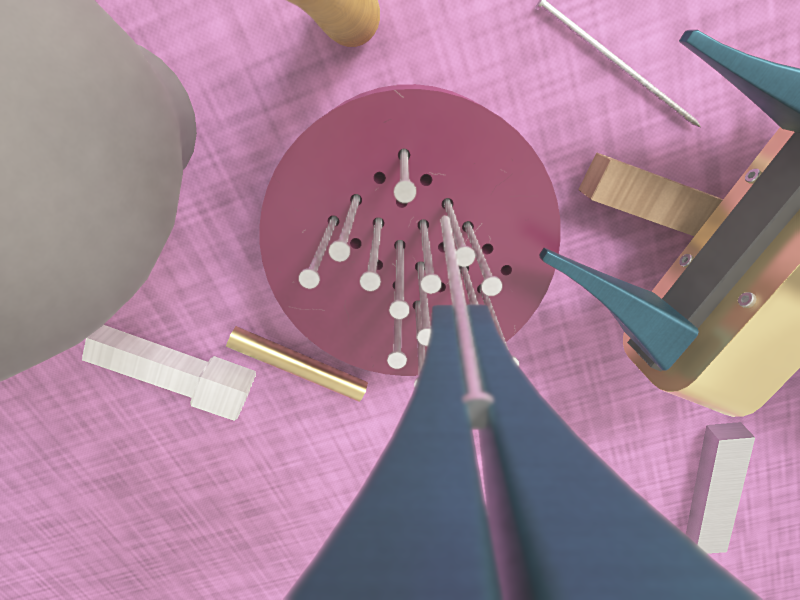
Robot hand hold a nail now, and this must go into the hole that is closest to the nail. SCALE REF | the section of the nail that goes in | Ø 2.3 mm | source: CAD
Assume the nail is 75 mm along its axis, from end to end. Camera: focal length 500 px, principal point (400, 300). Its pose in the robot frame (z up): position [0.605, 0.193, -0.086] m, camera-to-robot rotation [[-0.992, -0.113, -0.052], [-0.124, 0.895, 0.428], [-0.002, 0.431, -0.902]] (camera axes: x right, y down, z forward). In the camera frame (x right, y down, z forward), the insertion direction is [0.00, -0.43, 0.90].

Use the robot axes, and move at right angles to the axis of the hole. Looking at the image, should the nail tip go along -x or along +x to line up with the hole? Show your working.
Move right ≈ -2.9 mm, along [-0.99, -0.12, 0.00]
Move toward the bottom of the picture ≈ -0.8 mm, along [-0.12, 0.99, 0.00]
x: -2.9 × -0.99 + -0.8 × -0.12 = 3.0 mm
Final answer: +x

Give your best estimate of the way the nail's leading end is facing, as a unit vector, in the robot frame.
[-0.02, -0.04, -1.00]

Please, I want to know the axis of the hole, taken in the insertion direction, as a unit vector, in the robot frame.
[0.00, 0.00, -1.00]

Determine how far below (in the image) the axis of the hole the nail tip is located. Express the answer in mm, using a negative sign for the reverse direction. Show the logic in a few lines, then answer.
Leading end at (444, 215), hole at (426, 179)
Gap along the axis ≈ 38.5 mm
Pushed straight in, it lands at (435, 182)
Its miss has a component of 2.6 px toward the bottom of the picture
Scale that way ≈ 3.11 px/mm
Offset = 2.6 / 3.11 = 0.8 mm
Final answer: +0.8

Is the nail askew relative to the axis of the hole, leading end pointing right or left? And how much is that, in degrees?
Right, 1°

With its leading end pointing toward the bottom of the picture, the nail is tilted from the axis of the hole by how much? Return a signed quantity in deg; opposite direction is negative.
-2

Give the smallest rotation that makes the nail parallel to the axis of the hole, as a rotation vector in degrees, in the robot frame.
[2, -1, 0]
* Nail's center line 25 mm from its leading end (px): (450, 253)
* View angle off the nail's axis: 19°
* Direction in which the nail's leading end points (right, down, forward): [0.02, -0.47, 0.88]
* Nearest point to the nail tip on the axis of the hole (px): (433, 212)
